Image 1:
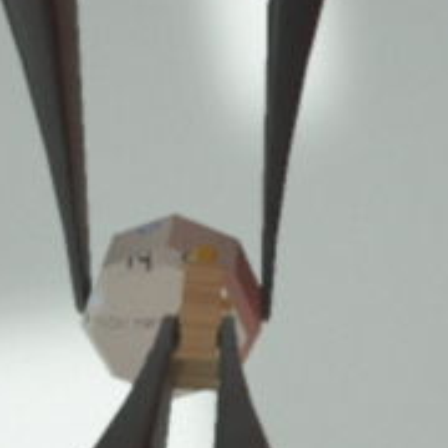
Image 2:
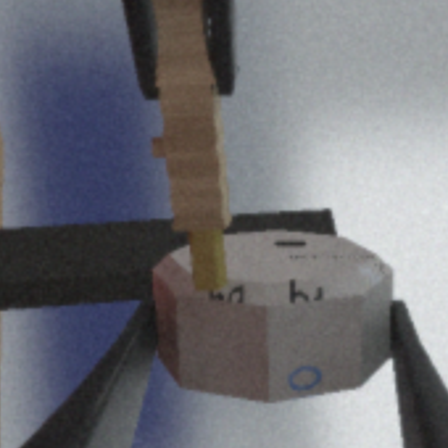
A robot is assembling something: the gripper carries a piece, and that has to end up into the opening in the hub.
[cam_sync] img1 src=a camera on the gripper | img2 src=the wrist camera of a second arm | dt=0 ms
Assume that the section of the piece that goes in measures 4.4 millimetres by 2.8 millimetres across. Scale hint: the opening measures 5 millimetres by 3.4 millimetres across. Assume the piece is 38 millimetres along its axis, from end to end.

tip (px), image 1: (204, 251)
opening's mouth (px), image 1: (157, 358)
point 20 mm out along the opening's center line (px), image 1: (142, 422)
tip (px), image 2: (209, 287)
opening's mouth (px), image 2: (290, 244)
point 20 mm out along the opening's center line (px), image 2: (289, 109)
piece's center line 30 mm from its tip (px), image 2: (185, 42)
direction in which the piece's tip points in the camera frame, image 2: [0.06, 0.94, 0.34]
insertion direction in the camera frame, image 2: [0.00, 0.94, 0.34]
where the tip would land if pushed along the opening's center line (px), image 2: (209, 289)
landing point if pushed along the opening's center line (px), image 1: (204, 250)
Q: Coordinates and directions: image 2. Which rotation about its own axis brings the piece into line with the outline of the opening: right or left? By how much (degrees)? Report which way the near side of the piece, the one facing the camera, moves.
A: Can't tell exactly from this view: somewhere between 12° left and 20° right. I'd look again from closer, or from another side.
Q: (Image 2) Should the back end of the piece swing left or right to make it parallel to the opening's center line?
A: right
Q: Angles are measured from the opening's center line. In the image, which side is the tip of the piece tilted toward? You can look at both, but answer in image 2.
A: Right
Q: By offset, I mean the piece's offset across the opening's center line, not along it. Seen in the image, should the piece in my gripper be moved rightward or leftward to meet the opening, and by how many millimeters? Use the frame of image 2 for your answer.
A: Rightward, 11 mm
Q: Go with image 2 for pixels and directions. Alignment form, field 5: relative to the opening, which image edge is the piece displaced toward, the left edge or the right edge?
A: Left edge
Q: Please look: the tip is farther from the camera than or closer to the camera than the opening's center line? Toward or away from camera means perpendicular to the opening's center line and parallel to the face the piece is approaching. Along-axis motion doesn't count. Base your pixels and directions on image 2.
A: closer
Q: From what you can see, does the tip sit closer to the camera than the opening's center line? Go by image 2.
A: yes
